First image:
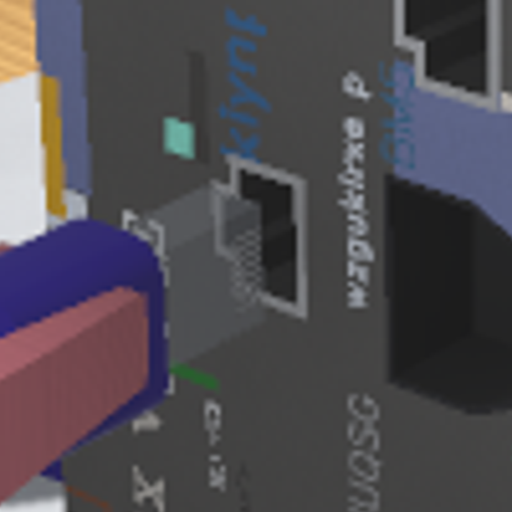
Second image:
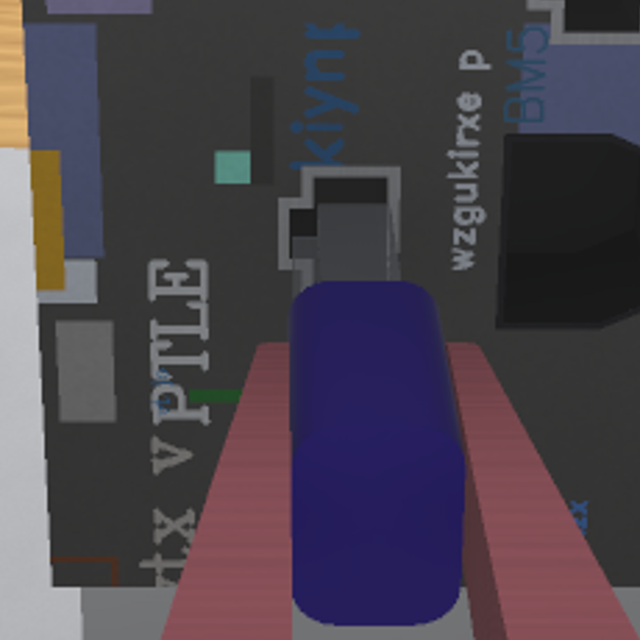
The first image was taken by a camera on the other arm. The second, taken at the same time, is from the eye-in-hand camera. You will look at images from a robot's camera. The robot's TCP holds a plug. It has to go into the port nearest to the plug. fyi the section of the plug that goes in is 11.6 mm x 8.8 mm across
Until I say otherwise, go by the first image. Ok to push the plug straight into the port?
Yes. It's lined up and straight, so guide it straight in.
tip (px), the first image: (237, 252)
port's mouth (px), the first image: (268, 236)
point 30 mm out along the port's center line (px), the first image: (31, 353)
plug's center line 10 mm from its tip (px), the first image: (160, 290)
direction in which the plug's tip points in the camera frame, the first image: [0.67, -0.31, 0.67]
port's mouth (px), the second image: (350, 233)
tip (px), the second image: (352, 259)
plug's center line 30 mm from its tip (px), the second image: (375, 504)
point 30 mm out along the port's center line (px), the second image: (370, 461)
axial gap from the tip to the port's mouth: 4.2 mm
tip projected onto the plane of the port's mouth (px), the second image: (350, 233)
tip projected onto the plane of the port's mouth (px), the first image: (268, 236)
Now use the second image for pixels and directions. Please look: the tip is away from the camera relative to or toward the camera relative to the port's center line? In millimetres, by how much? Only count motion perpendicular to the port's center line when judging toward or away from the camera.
0.0 mm
